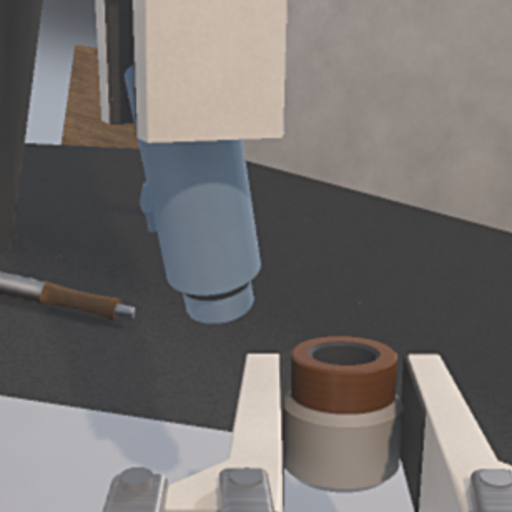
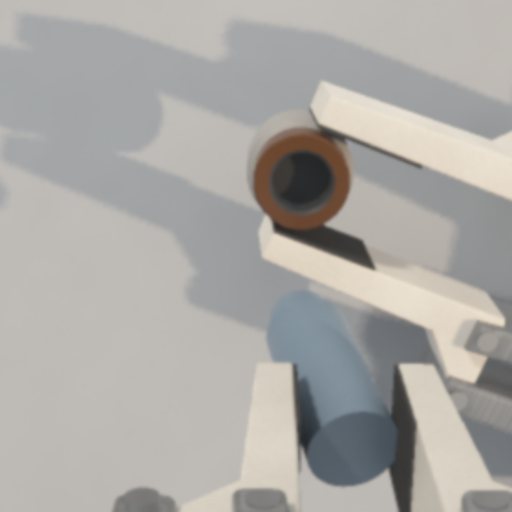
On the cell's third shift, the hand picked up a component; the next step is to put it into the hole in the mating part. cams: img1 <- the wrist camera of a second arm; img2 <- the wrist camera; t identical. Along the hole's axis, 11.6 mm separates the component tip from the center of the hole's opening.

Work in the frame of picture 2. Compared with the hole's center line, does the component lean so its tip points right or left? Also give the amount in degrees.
9 degrees left
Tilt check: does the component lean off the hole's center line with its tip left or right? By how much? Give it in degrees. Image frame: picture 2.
9 degrees left
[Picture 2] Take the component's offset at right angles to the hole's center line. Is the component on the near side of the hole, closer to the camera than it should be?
No
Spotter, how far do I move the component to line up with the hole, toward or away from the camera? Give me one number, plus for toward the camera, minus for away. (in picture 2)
+23.8 mm
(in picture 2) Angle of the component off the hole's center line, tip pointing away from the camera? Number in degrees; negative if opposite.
-14
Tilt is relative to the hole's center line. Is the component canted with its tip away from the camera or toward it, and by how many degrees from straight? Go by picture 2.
Tip toward the camera, 14°
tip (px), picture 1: (220, 305)
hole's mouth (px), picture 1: (344, 352)
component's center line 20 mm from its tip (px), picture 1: (201, 202)
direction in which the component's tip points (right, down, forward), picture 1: [0.12, 0.84, 0.53]
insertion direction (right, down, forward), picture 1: [-0.01, 0.95, 0.30]
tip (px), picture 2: (298, 313)
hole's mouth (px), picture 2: (301, 182)
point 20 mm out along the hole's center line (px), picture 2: (305, 207)
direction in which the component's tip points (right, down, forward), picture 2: [-0.20, -0.53, 0.83]
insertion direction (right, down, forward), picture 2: [-0.01, -0.34, 0.94]
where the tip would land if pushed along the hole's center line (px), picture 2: (297, 295)
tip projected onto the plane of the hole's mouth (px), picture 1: (220, 367)
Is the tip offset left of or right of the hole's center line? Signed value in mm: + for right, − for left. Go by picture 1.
-22.5
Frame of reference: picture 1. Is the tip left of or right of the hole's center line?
left
